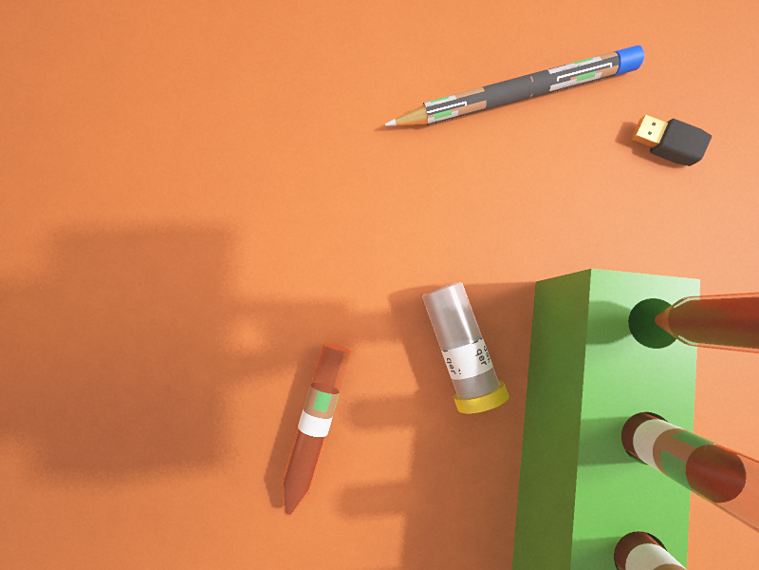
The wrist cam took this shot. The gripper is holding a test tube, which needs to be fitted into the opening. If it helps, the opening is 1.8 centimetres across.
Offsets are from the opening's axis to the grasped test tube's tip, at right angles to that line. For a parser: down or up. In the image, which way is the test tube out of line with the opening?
up
